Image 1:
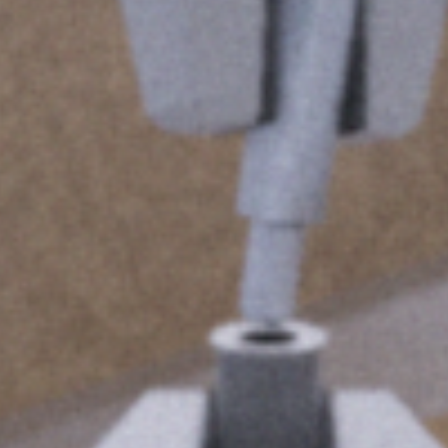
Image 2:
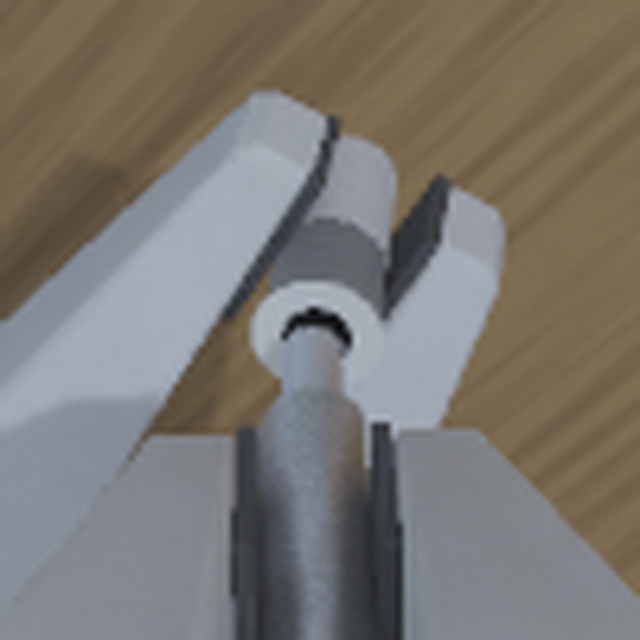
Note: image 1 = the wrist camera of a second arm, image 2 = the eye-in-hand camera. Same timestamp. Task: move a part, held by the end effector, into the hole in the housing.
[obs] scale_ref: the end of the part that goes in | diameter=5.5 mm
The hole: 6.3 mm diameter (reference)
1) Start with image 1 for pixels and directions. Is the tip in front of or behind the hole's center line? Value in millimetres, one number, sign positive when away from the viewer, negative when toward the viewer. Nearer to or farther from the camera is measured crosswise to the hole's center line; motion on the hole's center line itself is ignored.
-0.1
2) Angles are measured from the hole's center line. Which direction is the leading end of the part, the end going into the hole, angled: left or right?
left
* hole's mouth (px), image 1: (268, 336)
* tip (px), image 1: (265, 321)
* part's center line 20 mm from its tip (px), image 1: (292, 125)
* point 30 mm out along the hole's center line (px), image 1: (268, 38)
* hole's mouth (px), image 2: (317, 337)
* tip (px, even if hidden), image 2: (311, 346)
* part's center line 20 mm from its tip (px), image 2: (315, 503)
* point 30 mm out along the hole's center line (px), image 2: (276, 562)
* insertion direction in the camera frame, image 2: [0.10, -0.55, 0.83]
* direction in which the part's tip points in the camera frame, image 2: [-0.02, -0.60, 0.80]
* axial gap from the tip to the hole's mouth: 1.7 mm
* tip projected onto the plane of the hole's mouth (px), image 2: (313, 336)
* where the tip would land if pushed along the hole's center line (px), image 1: (265, 337)
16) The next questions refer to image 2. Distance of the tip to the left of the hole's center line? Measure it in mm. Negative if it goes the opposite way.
0.4
